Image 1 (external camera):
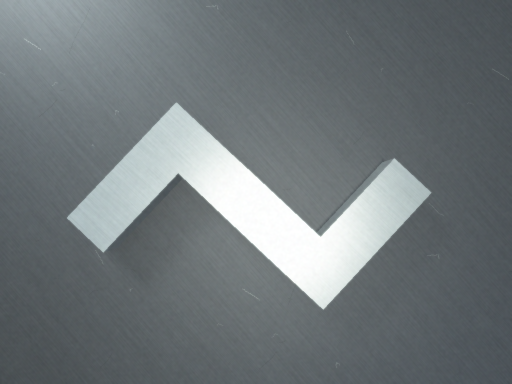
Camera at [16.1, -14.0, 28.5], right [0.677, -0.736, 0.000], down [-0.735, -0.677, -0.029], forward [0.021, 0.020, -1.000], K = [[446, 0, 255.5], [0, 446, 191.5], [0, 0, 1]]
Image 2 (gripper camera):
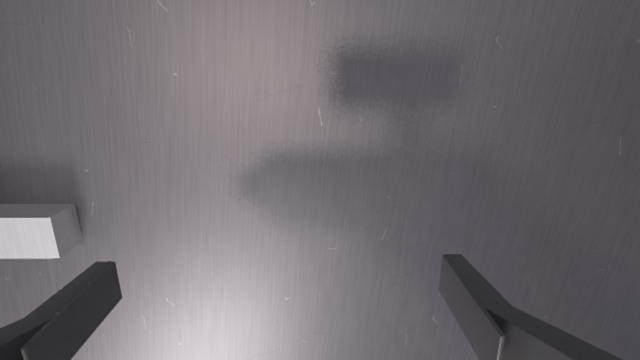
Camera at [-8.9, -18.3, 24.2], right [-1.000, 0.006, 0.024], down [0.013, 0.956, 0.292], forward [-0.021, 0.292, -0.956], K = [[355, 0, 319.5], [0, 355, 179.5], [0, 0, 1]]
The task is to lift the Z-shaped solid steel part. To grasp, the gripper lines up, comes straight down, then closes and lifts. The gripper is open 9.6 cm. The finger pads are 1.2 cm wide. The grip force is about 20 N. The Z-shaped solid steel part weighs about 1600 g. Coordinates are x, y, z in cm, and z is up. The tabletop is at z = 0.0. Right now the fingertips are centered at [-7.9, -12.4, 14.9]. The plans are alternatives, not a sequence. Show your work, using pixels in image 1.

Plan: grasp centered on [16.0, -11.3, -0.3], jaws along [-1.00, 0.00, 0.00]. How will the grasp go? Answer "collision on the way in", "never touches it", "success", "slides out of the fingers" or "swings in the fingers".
Open fingertips: [174, 233] and [274, 123]
Their height above the table: -0.3 cm
Way in: a finger hits the table at [165, 228].
Answer: collision on the way in

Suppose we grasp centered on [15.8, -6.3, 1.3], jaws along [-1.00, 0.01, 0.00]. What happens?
Open fingertips: [106, 181] and [214, 67]
Their height above the table: 1.3 cm
Way in: a finger hits the Z-shaped solid steel part at [106, 188].
Answer: A finger hits the Z-shaped solid steel part on the way in.
